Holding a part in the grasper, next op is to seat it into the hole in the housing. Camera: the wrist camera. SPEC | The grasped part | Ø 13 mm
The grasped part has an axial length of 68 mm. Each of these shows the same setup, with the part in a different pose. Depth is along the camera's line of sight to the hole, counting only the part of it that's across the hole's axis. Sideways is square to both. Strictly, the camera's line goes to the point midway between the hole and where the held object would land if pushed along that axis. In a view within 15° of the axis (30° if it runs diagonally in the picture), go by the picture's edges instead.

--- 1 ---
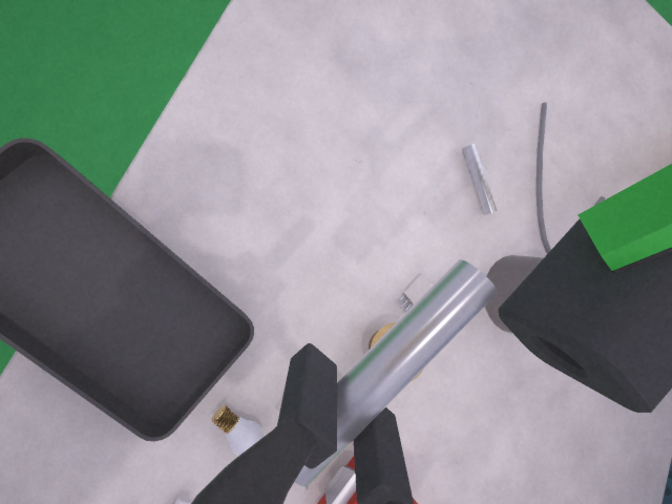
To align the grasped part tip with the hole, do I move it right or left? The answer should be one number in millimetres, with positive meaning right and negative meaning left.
27.2
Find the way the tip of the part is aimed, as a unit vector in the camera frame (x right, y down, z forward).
[0.71, -0.70, 0.03]

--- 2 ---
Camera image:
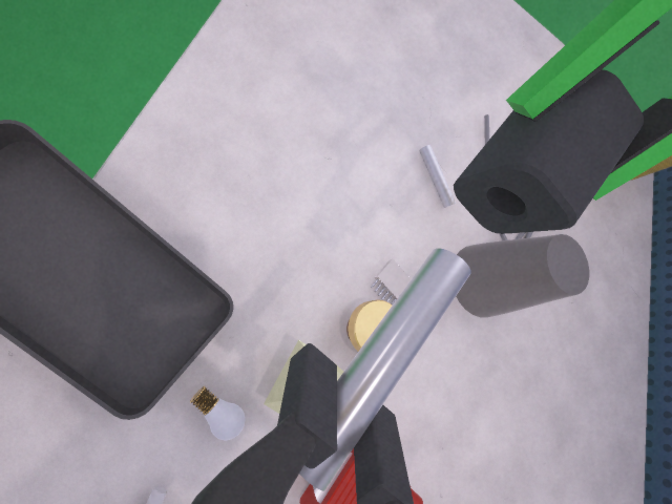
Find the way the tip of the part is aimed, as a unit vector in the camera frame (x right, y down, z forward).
[0.61, -0.74, 0.28]

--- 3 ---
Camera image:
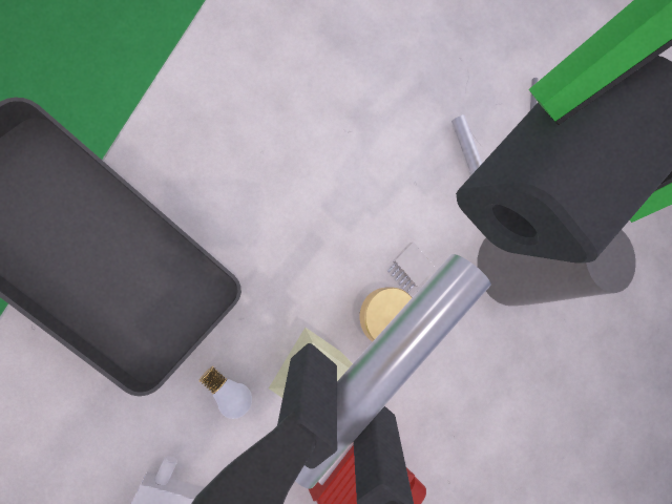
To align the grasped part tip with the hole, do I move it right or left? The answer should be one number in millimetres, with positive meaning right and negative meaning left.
0.0
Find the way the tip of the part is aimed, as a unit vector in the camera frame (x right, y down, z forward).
[0.68, -0.73, 0.07]

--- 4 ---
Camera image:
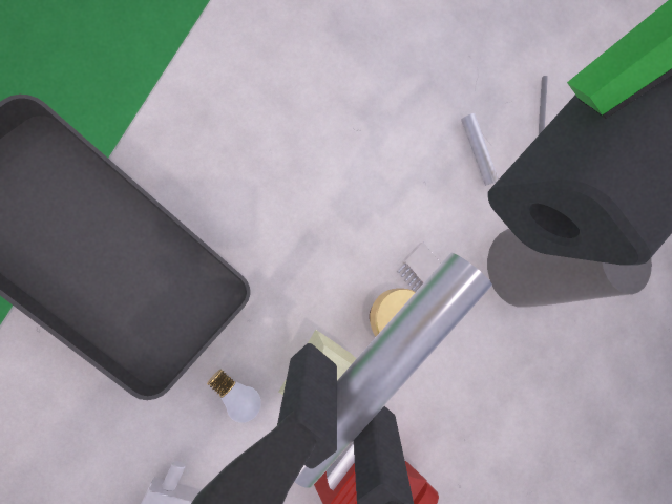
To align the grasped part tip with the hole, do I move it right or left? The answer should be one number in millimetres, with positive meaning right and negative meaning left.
7.2
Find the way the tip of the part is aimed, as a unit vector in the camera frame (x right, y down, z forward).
[0.66, -0.75, -0.04]

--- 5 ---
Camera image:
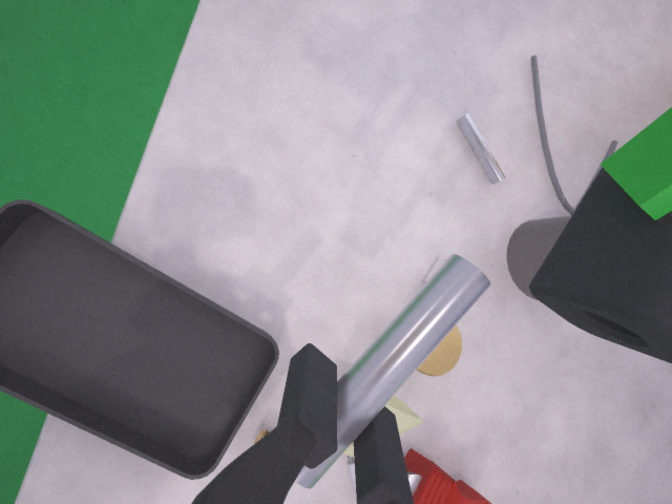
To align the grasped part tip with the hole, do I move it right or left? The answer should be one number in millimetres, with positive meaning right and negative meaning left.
32.9
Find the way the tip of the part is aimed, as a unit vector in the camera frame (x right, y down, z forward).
[0.68, -0.73, 0.07]

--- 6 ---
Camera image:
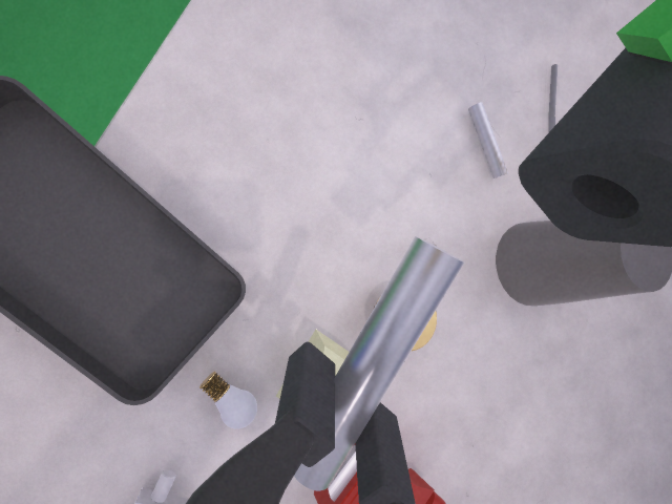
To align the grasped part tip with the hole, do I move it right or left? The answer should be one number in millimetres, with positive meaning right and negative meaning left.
18.8
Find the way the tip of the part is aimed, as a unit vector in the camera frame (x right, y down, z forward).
[0.46, -0.87, -0.18]

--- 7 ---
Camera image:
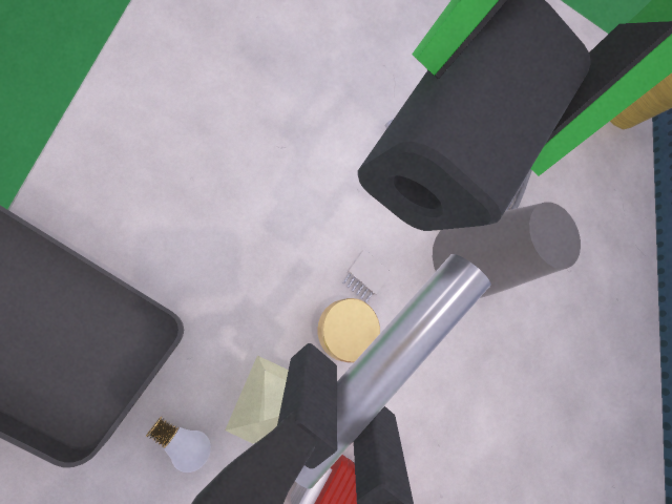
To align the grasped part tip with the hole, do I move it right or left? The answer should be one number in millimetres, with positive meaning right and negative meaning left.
-21.7
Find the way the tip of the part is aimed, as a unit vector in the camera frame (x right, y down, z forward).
[0.68, -0.73, 0.07]

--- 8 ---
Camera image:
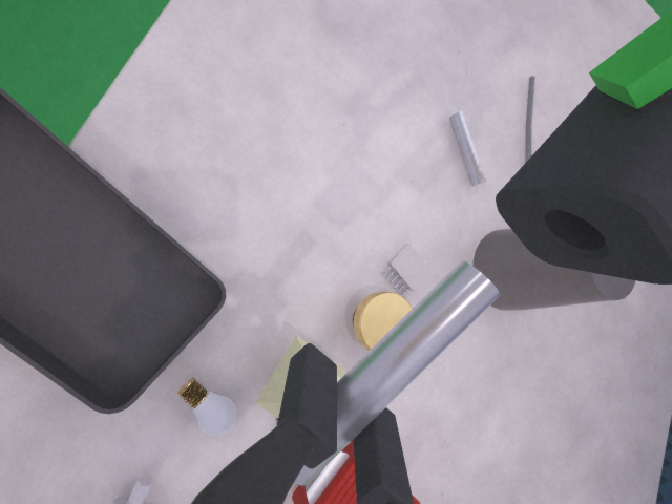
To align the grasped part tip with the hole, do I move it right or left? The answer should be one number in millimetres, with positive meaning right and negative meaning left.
8.7
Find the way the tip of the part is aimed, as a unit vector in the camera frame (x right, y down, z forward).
[0.71, -0.70, -0.01]
